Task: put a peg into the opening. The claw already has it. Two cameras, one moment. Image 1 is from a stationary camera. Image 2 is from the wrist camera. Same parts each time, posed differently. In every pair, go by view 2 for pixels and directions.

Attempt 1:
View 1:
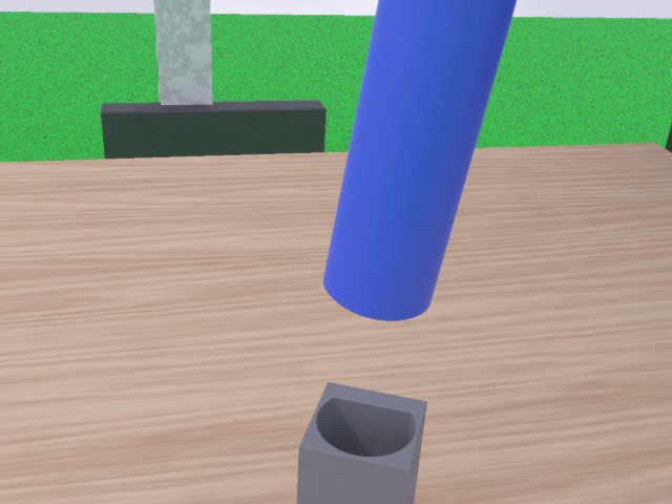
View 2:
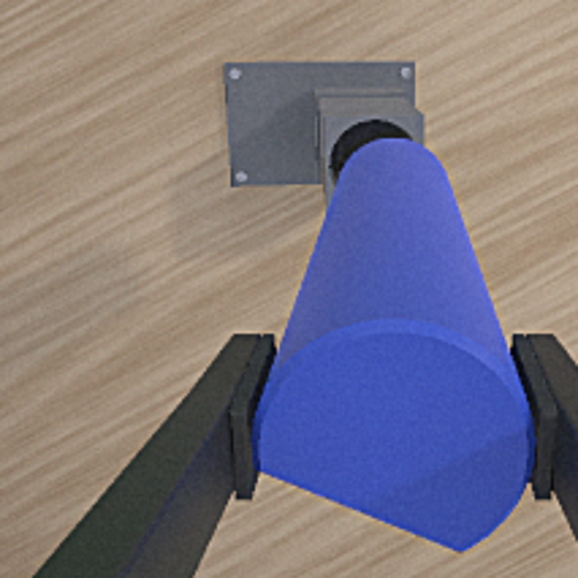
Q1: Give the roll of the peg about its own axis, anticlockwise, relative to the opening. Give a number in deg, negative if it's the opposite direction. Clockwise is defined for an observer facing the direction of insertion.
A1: -26
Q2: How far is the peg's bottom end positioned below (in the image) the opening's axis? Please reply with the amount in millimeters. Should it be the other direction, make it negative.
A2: -3.0
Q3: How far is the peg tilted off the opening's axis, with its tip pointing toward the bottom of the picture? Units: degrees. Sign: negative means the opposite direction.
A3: 1
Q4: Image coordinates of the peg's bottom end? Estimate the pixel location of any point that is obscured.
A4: (393, 193)
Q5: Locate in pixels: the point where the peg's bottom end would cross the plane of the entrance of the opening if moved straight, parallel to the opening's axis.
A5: (374, 158)

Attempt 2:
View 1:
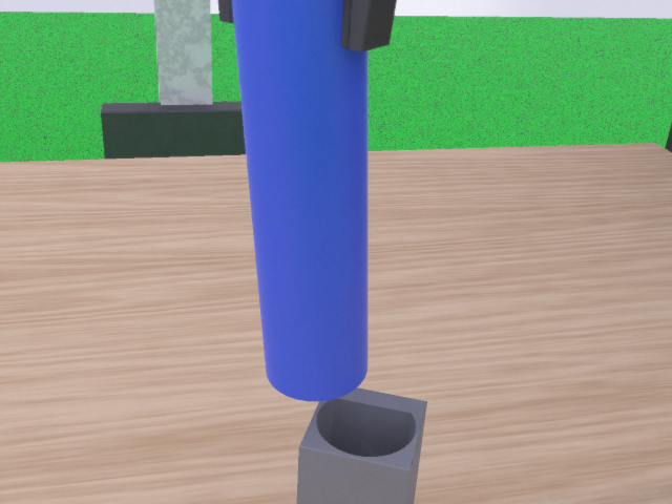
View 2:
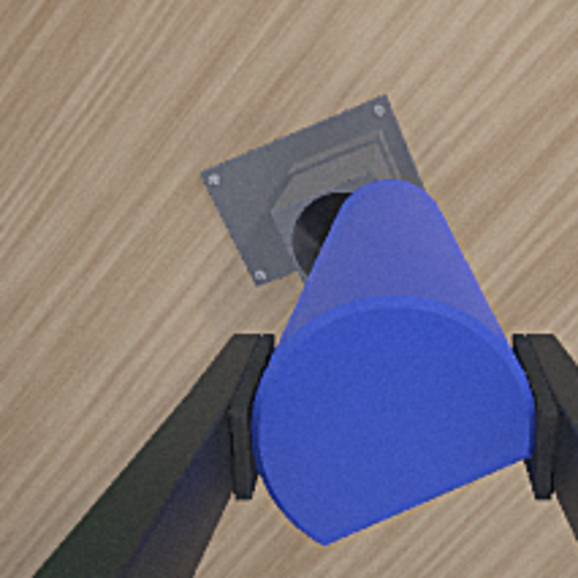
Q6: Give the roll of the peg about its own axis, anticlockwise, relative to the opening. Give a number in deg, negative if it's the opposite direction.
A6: 2
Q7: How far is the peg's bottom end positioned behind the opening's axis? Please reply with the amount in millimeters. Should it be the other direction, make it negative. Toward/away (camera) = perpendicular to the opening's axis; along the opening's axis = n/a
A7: -11.3
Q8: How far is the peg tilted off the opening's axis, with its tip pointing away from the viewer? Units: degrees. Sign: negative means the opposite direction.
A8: 6
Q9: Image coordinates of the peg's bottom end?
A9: (390, 234)
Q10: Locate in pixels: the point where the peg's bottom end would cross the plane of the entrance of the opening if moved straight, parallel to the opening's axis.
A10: (390, 217)

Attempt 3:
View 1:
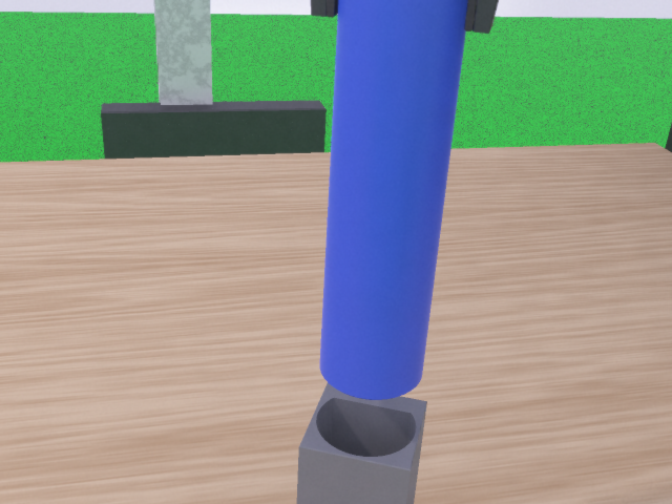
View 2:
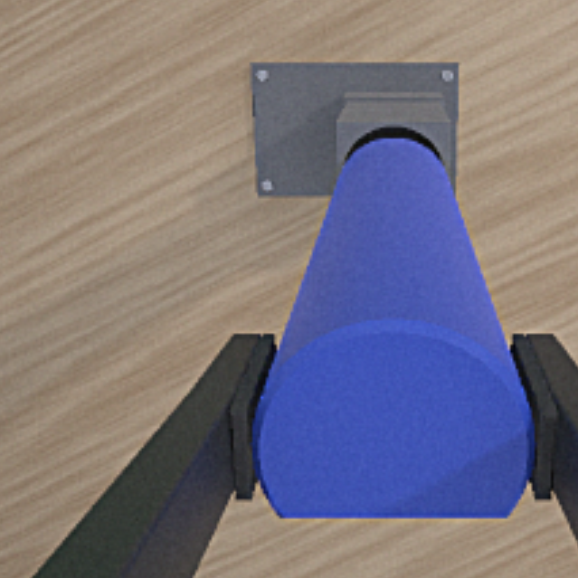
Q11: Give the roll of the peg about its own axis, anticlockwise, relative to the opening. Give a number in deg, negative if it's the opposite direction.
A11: 0
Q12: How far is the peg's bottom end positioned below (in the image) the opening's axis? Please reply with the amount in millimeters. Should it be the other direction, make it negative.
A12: 0.0
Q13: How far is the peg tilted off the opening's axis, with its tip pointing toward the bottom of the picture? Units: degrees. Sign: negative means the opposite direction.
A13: 0
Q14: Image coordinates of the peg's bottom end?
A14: (393, 193)
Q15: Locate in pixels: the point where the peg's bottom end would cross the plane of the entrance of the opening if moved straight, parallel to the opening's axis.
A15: (393, 177)

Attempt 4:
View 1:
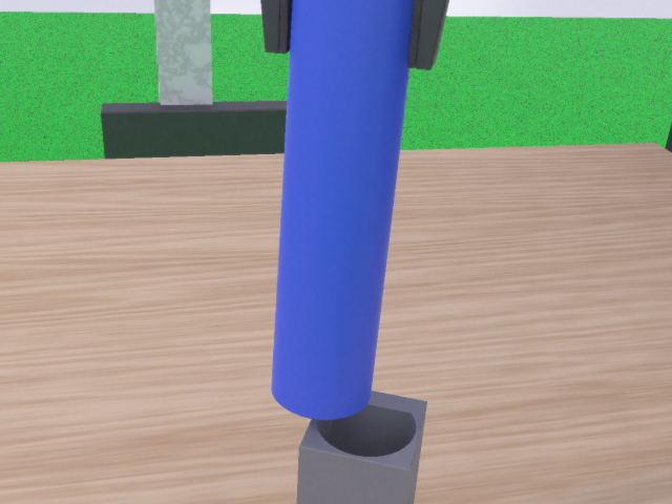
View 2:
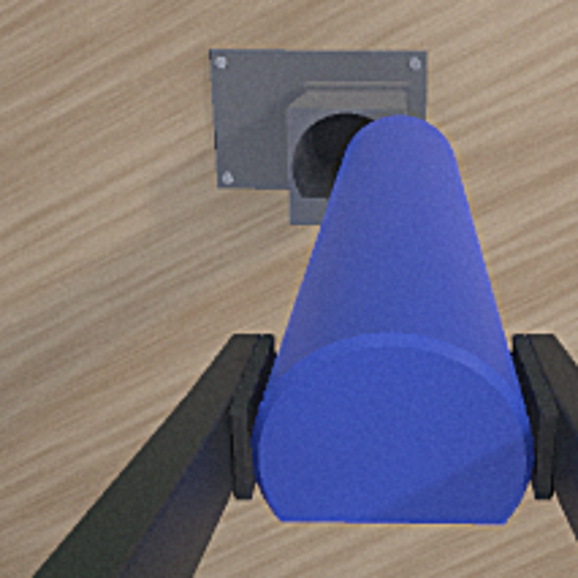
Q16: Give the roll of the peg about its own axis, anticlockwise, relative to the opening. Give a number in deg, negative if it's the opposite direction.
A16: 0
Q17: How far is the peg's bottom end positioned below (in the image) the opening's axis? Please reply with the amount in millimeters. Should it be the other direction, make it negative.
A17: -1.1
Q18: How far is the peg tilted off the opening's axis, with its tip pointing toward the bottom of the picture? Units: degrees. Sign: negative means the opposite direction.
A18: -3
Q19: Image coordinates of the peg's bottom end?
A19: (399, 171)
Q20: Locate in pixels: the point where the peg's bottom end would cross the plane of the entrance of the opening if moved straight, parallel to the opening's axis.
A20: (399, 164)

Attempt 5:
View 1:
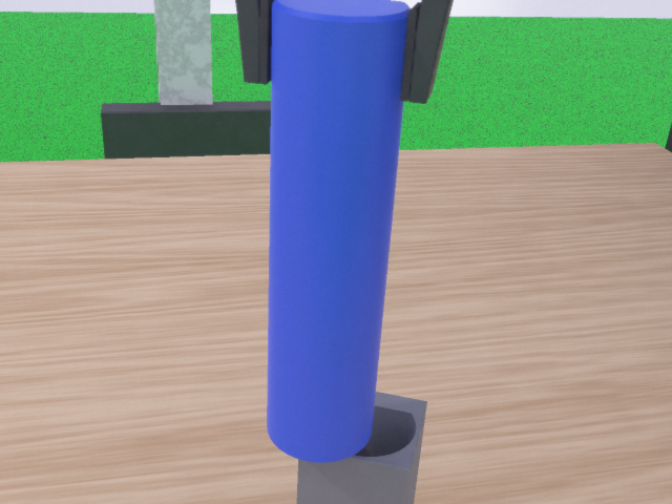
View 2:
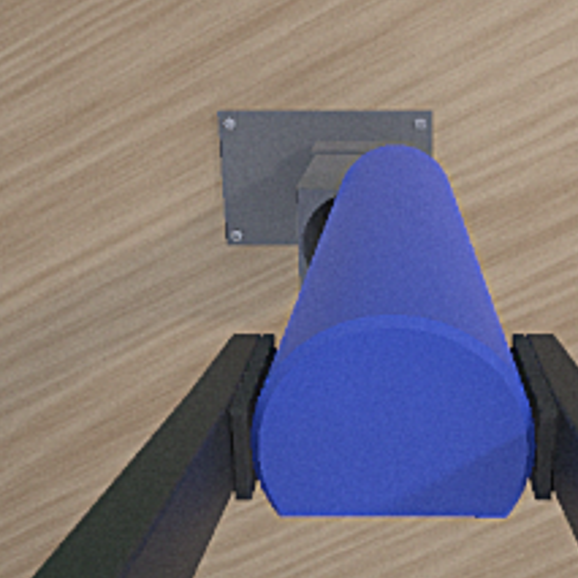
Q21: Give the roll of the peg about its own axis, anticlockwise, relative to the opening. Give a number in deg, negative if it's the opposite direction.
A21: 0
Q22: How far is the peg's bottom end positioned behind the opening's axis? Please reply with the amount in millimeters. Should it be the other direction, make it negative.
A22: -18.8
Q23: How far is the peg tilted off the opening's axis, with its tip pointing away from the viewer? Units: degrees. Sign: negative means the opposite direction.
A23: 1
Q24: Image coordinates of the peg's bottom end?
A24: (395, 200)
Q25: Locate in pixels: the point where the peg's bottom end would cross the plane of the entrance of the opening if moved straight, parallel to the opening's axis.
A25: (395, 194)

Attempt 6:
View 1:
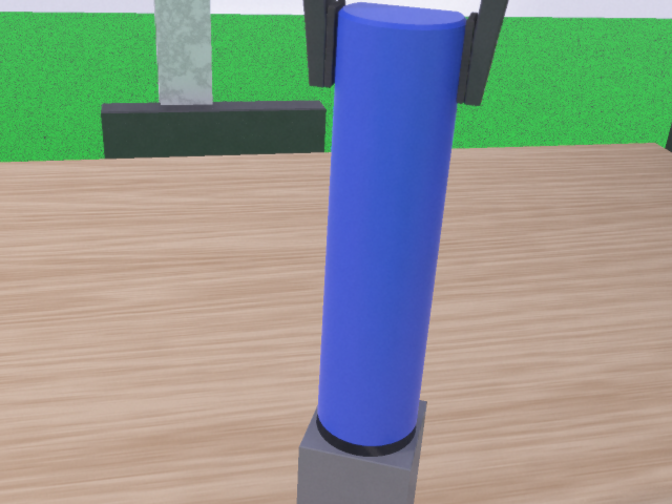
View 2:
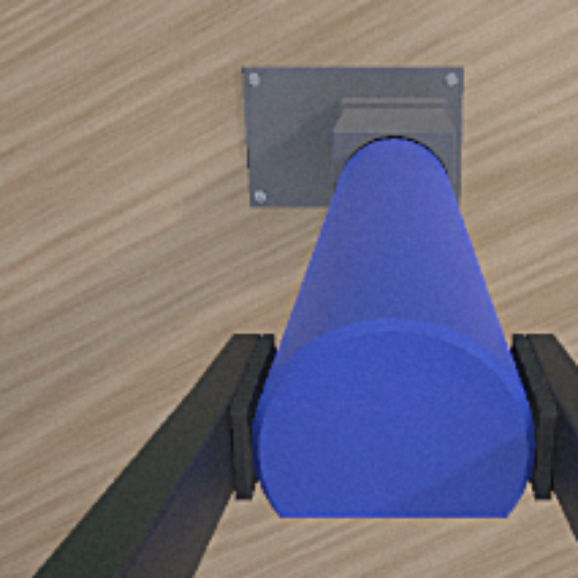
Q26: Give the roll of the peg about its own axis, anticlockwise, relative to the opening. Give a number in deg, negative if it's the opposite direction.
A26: 0
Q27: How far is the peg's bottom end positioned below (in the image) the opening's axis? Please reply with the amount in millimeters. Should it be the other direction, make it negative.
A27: 0.0
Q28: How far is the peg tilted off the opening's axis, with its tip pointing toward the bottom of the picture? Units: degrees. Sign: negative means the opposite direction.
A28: 0
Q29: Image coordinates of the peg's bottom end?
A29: (393, 194)
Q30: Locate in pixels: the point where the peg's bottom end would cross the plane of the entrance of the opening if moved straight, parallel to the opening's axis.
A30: (393, 191)
